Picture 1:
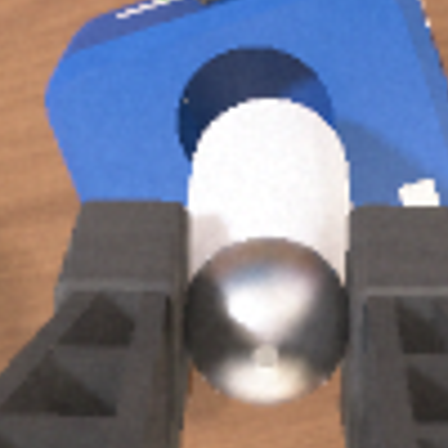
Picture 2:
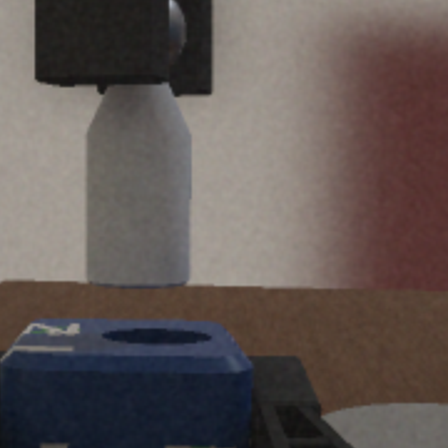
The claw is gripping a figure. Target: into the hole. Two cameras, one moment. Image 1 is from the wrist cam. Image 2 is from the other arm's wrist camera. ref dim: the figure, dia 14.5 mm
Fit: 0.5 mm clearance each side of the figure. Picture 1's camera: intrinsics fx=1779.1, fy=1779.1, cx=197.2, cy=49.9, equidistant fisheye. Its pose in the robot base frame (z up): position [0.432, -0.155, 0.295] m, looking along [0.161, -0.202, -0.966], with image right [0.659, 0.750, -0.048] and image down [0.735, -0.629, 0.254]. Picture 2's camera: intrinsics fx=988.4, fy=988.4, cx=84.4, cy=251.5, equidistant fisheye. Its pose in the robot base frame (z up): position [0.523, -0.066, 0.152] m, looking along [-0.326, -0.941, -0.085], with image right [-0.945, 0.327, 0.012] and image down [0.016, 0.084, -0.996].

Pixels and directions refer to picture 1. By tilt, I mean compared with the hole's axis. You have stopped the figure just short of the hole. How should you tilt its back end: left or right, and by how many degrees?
Left, 1.5°

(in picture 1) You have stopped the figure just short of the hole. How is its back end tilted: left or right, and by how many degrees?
Right, 1.5°

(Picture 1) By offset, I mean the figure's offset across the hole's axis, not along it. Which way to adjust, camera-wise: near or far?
Near.

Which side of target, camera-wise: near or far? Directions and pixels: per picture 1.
Far.

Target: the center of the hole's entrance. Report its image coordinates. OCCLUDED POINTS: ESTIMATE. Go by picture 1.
(255, 122)

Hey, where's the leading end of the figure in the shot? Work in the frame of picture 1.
(269, 171)

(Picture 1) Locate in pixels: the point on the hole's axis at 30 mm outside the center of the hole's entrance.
(240, 233)

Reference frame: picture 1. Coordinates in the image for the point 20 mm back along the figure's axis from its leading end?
(268, 249)

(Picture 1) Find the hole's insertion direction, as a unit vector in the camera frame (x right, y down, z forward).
[0.07, -0.26, 0.96]

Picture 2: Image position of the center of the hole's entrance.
(156, 336)

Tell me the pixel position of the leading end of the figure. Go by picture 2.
(137, 282)

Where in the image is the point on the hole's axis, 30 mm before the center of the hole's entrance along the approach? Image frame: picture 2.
(160, 120)

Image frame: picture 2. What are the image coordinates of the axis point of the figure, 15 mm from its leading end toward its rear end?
(138, 173)

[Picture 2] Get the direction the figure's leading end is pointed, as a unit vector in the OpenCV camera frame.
[0.00, 1.00, 0.08]

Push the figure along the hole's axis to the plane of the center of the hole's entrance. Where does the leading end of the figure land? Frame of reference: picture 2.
(136, 336)

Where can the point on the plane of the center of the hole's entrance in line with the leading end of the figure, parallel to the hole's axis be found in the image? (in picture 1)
(272, 145)

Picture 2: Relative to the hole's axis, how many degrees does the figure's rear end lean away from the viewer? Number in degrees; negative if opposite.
-1.4
